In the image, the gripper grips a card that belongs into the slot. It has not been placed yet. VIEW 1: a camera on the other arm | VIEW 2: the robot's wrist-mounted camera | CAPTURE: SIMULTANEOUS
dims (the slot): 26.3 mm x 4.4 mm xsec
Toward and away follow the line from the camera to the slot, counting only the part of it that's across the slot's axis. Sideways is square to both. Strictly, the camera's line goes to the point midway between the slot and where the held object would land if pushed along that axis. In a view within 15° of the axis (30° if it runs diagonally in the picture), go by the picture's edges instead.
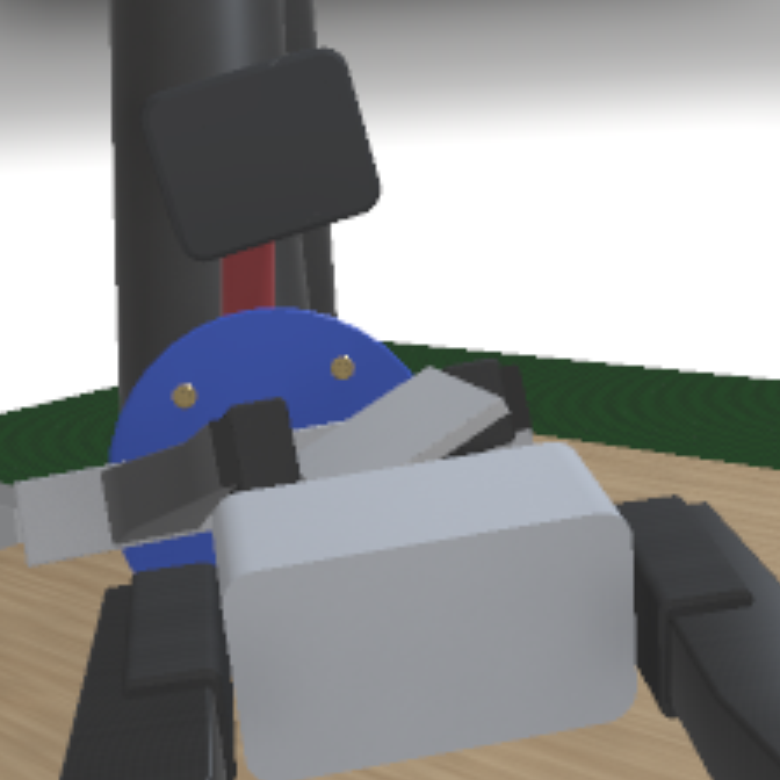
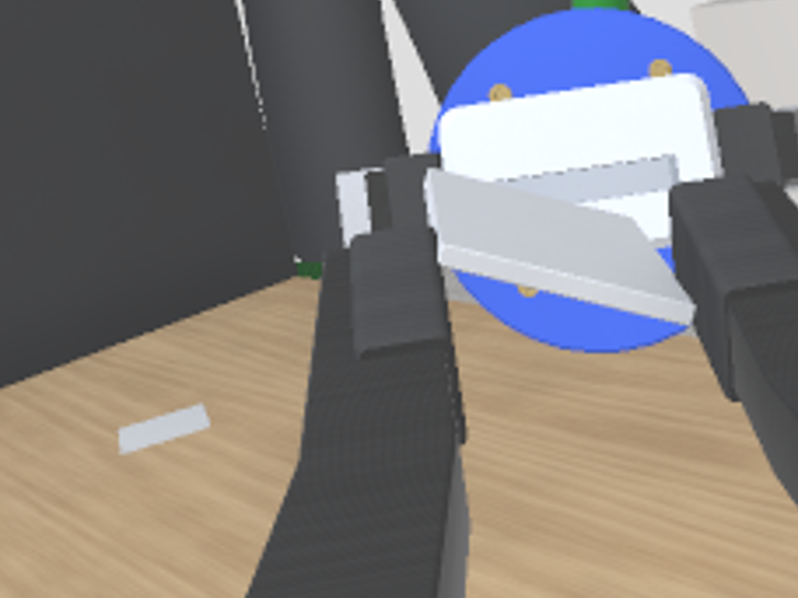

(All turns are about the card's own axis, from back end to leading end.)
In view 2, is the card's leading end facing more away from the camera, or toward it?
away

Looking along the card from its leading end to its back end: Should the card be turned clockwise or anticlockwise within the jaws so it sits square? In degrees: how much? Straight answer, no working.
23.1° clockwise

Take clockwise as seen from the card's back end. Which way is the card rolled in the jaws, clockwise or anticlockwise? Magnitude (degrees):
23.1° clockwise

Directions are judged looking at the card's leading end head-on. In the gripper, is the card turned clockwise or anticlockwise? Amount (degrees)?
23.1° anticlockwise
